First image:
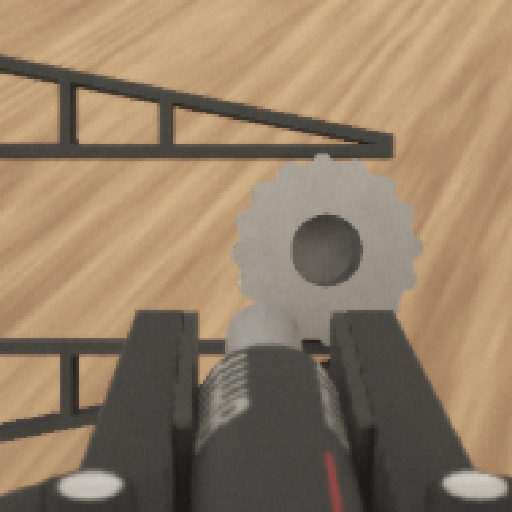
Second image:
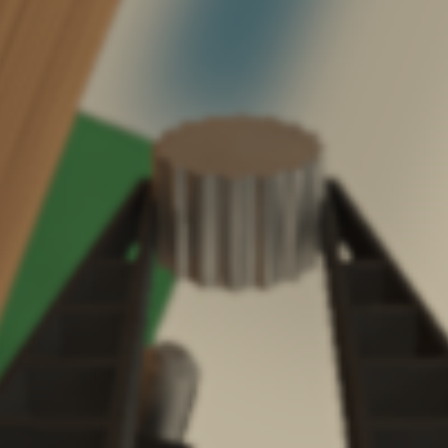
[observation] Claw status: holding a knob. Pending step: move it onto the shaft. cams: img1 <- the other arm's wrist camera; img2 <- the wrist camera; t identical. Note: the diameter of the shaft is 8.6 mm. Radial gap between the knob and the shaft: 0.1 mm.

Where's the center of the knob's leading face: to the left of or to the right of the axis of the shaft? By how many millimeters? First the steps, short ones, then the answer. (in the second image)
Leading end at [238, 253], shaft at [171, 350]
Gap along the axis ≈ 13.1 mm
Pushed straight on, it lands at [217, 330]
Its miss has a component of 38.4 px right
Scale that way ≈ 7.02 px/mm
Offset = 38.4 / 7.02 = 5.5 mm
Final answer: right, 5.5 mm

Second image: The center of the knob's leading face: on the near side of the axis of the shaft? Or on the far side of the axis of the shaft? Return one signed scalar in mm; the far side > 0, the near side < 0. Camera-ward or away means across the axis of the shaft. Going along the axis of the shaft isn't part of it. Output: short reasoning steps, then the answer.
The second image: leading end at [238, 253], shaft at [171, 350]
The first image: leading end at [326, 250], shaft at [262, 333]
Let g be the gap along the axis, d the offset away from the second image's camera, and s the offset to the right in the second image
s ≈ 5.5 mm
In the second image it looks 15.7 mm out along the axis: 0.86 g + 0.52 d - 0.01 s = 15.7
In the first image it looks 8.6 mm across the axis (right is positive): 1.0 d - 0.03 s = 8.6
Solving: g = 13.0 mm, d = 8.8 mm
Final answer: 8.8

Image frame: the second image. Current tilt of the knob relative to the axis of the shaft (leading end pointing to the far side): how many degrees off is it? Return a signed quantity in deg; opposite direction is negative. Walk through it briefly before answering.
Leading end at [238, 253]
10 mm back along its center line: [238, 188]
If it were straight, that would be at [256, 190]
The difference has a component of 0.5 px to the near side
At about 2.88 px/mm, that's 0.5 / 2.88 = 0.2 mm
Its tail end leans asin(0.2 / 10) = 1° that way, so its leading end points to the far side
Final answer: 1
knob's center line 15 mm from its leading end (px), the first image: [319, 248]
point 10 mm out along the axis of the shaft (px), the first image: [260, 307]
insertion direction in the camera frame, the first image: [0.00, 0.30, -0.96]
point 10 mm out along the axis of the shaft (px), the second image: [187, 289]
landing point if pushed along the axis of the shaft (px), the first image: [334, 280]

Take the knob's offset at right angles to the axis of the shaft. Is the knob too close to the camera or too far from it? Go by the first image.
Too close

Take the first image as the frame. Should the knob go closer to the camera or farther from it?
Farther
